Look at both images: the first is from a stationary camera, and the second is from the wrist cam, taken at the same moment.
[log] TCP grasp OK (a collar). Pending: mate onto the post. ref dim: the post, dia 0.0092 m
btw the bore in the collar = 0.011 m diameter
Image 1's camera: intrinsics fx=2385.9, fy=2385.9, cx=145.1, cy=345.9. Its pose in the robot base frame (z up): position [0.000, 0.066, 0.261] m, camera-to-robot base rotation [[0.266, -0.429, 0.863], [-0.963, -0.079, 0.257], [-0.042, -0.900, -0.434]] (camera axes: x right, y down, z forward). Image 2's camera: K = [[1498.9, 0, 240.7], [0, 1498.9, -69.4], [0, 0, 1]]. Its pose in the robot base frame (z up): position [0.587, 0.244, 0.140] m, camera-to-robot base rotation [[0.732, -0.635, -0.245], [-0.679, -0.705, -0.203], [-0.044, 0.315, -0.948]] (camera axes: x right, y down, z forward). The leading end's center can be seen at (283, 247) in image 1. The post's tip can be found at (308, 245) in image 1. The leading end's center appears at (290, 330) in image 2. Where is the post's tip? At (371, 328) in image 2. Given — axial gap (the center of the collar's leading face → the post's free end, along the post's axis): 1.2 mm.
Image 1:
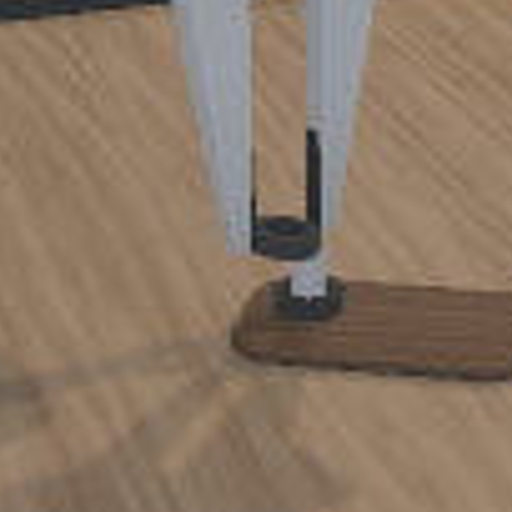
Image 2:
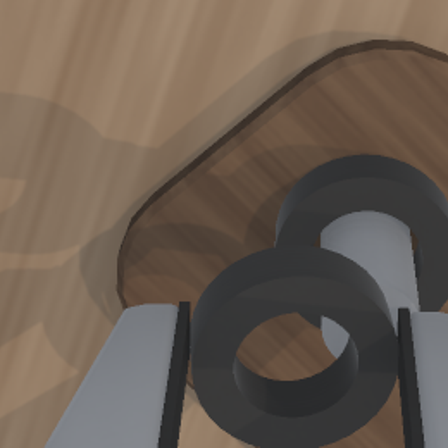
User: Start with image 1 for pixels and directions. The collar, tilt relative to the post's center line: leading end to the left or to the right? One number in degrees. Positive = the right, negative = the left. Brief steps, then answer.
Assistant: Leading end at (283, 247)
10 mm back along its center line: (287, 210)
If it were straight, that would be at (282, 210)
The difference has a component of 4.7 px to the right
At about 4.04 px/mm, that's 4.7 / 4.04 = 1.2 mm
Its back end leans asin(1.2 / 10) = 7° that way, so its leading end points to the left
Final answer: -7
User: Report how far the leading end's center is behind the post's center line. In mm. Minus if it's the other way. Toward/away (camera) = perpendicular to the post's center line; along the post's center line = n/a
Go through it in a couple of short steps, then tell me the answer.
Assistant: Image 1: leading end at (283, 247), post at (308, 245)
Image 2: leading end at (290, 330), post at (371, 328)
Let g be the gap along the axis, d the offset away from image 1's camera, and s the offset to the right in image 1
s ≈ -6.3 mm
In image 1 it looks -0.5 mm out along the axis: 0.92 g + 0.4 d = -0.5
In image 2 it looks -0.2 mm out along the axis: 0.55 g - 0.65 d + 0.53 s = -0.2
Solving: g = 1.1 mm, d = -3.9 mm
Final answer: -3.9
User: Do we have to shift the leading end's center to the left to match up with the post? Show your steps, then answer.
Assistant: Leading end at (283, 247), post at (308, 245)
Gap along the axis ≈ 1.2 mm
Pushed straight on, it lands at (283, 252)
Its miss has a component of 25.3 px to the left
Scale that way ≈ 4.0 px/mm
Offset = 25.3 / 4.0 = 6.3 mm
Final answer: no
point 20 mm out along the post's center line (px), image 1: (307, 171)
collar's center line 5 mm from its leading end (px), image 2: (296, 364)
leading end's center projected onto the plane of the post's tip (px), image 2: (290, 322)
